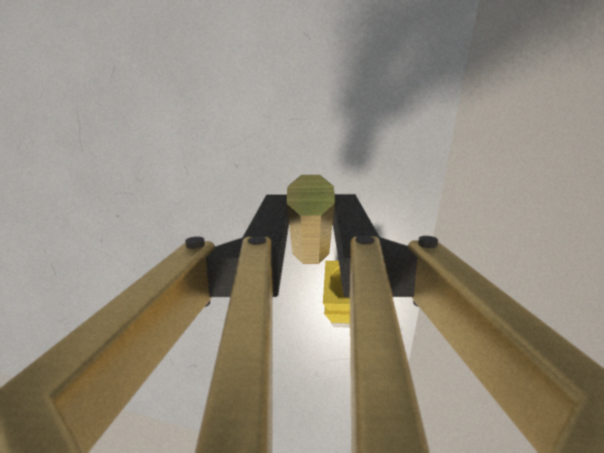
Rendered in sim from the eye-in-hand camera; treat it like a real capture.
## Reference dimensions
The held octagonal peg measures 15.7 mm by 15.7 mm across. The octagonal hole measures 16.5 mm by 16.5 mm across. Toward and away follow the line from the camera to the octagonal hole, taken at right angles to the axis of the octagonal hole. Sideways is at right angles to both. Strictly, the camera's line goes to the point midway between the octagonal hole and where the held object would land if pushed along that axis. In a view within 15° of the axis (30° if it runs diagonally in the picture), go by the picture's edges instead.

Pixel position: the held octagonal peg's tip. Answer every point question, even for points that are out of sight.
(310, 247)

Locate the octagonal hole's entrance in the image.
(345, 281)

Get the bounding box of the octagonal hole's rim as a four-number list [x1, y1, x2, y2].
[329, 266, 362, 297]

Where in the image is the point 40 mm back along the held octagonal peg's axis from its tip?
(310, 201)

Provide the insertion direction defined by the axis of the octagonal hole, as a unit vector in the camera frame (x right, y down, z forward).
[0.25, 0.43, 0.87]

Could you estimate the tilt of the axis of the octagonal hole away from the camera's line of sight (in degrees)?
20°

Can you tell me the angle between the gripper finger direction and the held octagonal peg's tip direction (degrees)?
45°

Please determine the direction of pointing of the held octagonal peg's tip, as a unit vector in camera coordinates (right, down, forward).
[0.02, 0.44, 0.90]

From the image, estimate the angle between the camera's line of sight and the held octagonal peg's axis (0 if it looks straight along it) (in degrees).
23°

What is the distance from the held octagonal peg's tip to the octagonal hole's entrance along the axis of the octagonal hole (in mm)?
41.5 mm

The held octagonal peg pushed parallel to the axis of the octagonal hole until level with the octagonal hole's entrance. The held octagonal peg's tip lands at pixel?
(329, 277)

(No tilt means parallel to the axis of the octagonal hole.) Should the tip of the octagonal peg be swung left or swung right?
It should be swung right.

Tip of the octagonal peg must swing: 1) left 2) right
2

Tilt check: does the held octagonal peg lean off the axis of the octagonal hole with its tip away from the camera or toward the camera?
away

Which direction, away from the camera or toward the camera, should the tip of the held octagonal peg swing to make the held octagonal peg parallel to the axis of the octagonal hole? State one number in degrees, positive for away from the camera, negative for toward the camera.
-6

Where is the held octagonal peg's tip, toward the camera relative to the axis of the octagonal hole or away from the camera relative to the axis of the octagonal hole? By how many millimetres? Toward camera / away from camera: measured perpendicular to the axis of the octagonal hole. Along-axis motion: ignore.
away, 6.1 mm

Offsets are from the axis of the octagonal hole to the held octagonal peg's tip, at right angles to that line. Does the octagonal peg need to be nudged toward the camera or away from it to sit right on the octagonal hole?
Toward it
